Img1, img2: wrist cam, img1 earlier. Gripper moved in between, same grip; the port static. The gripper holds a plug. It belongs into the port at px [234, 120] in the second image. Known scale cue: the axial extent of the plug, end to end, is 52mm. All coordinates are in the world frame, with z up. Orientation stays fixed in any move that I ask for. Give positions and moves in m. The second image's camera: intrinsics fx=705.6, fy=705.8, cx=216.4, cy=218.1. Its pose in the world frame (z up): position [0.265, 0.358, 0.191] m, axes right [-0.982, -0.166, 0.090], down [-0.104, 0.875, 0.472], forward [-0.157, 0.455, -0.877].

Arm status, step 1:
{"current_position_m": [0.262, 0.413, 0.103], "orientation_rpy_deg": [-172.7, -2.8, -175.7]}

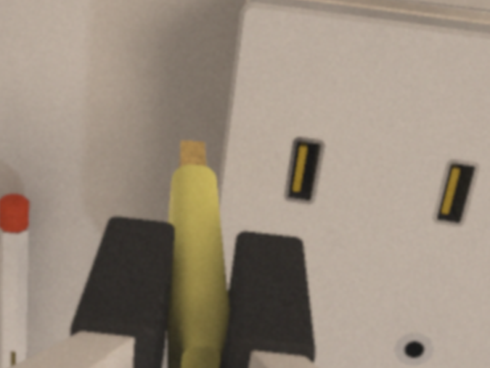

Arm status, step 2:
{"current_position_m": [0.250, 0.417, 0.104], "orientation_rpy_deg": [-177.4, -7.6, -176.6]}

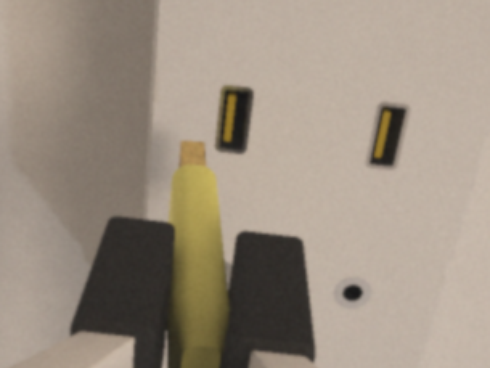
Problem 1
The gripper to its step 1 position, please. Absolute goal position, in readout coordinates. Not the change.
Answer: [0.262, 0.413, 0.103]

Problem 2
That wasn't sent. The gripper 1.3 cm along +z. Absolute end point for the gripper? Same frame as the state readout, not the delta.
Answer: [0.250, 0.417, 0.117]
